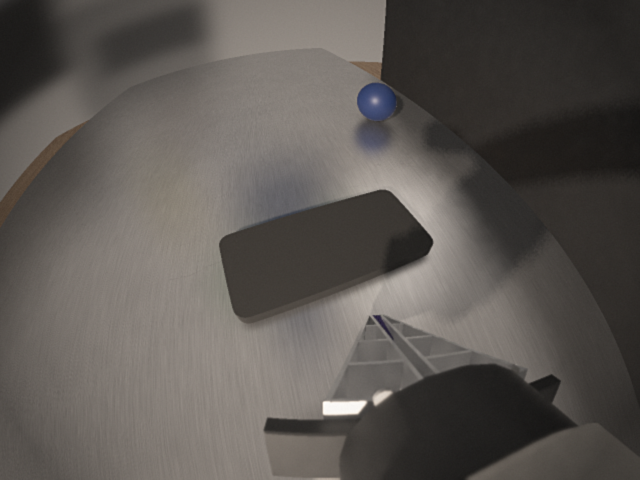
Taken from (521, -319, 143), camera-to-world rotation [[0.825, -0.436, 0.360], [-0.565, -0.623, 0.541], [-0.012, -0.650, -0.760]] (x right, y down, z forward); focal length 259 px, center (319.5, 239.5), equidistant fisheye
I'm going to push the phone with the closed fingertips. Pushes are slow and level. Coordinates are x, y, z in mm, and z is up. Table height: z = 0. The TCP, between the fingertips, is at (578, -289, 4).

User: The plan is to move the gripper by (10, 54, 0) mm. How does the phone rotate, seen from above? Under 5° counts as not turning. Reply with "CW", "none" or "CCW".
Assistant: none
